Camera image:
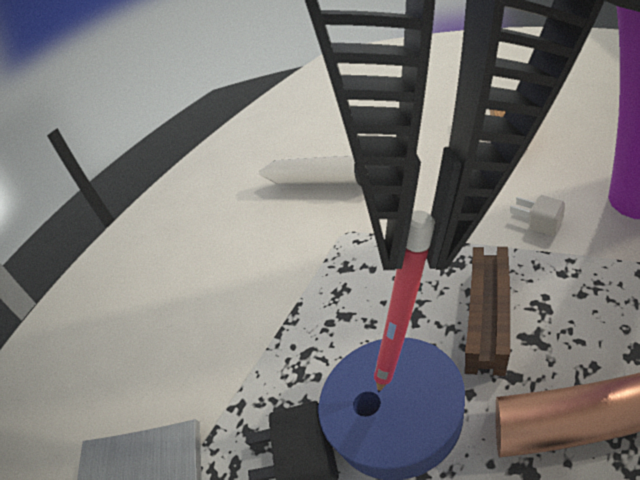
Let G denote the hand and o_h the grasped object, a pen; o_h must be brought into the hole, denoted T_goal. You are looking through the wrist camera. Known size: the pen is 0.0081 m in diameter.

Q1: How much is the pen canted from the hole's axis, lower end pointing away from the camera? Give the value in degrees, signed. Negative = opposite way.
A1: +5

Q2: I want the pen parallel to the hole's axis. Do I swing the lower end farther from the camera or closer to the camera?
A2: closer

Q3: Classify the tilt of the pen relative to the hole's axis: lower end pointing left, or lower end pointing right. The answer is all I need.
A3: left

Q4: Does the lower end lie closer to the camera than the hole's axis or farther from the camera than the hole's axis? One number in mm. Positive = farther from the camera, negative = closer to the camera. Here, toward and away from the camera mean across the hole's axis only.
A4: +1
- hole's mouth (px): x=366, y=403
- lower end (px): x=378, y=391
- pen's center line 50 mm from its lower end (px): x=395, y=328
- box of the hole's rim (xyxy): [352, 391, 380, 416]
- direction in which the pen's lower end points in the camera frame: [0.00, 0.78, 0.63]
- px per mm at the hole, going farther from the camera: 1.8
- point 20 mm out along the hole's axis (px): x=357, y=385
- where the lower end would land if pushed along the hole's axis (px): x=380, y=396
